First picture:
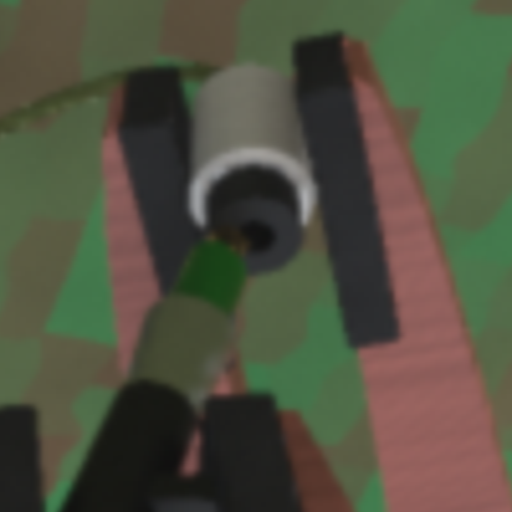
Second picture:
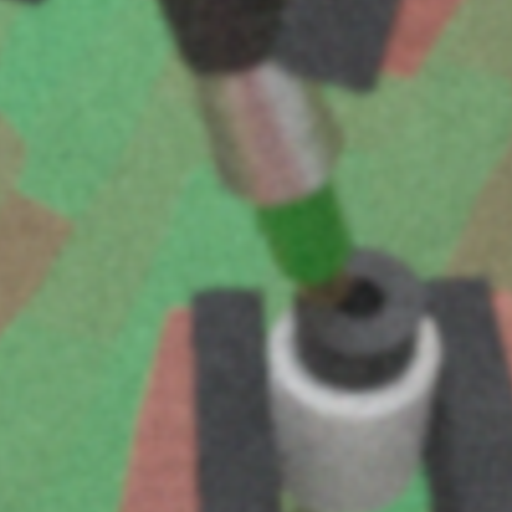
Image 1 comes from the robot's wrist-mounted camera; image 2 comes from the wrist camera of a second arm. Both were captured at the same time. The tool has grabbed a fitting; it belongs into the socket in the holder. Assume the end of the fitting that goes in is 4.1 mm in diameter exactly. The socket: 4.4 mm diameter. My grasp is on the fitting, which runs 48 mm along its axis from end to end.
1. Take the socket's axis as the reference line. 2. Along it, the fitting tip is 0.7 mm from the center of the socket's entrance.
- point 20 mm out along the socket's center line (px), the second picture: (377, 120)
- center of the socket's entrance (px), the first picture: (254, 237)
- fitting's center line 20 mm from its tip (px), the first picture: (175, 366)
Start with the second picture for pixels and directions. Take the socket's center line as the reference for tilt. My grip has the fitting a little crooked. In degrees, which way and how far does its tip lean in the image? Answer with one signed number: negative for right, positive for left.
-15°
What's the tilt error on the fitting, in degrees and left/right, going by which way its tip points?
15° right
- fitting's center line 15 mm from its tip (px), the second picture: (279, 154)
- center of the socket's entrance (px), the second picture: (359, 297)
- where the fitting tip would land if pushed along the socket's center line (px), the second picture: (325, 291)
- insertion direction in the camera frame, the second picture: [-0.01, 0.78, 0.63]
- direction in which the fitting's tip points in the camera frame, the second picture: [0.26, 0.78, 0.57]
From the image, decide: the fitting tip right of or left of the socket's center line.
left
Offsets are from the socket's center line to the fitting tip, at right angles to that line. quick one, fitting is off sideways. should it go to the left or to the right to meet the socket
to the right
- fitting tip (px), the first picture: (229, 240)
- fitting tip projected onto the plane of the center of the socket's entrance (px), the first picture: (229, 236)
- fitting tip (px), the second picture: (326, 286)
